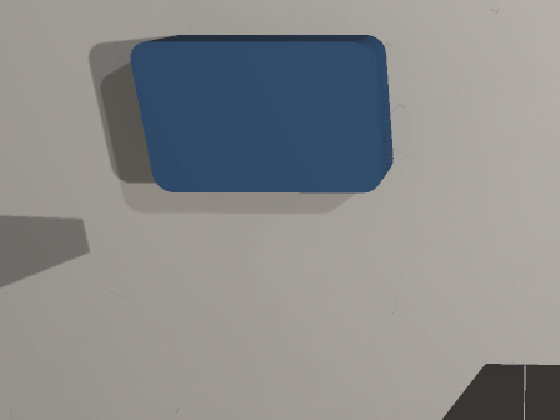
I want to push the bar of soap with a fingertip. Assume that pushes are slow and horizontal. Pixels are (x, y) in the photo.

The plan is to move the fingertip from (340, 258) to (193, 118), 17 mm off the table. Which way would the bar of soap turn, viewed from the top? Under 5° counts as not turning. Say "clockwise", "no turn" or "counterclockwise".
clockwise
